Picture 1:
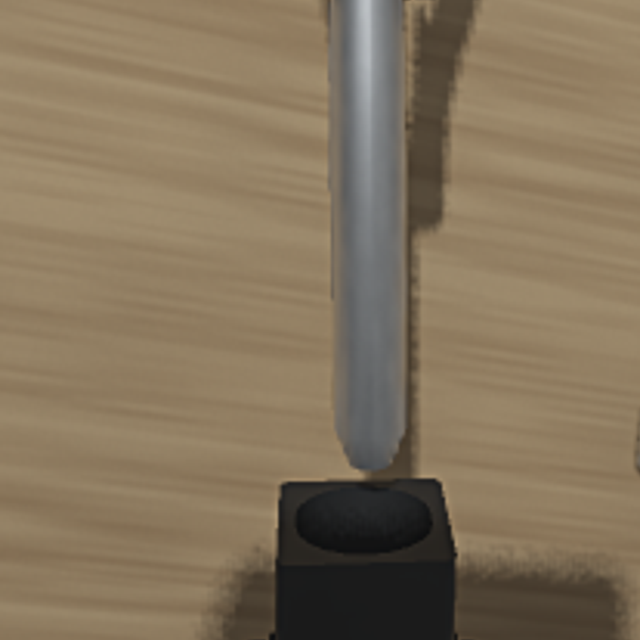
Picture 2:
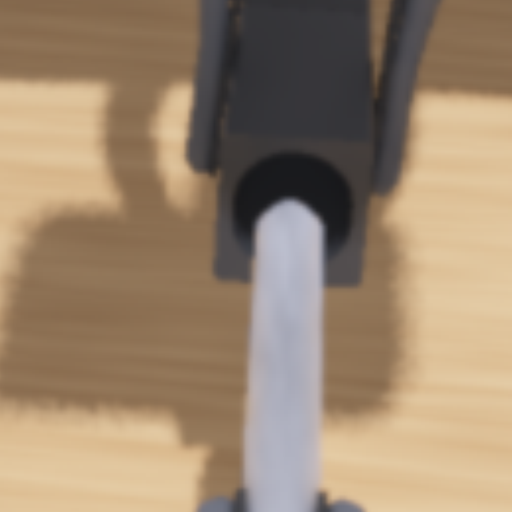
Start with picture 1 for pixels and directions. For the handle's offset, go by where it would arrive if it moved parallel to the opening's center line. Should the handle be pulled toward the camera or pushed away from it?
pushed
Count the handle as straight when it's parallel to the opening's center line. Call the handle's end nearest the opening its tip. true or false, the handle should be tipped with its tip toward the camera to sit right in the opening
false
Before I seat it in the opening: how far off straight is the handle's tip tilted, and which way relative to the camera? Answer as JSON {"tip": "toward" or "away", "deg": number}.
{"tip": "toward", "deg": 2}
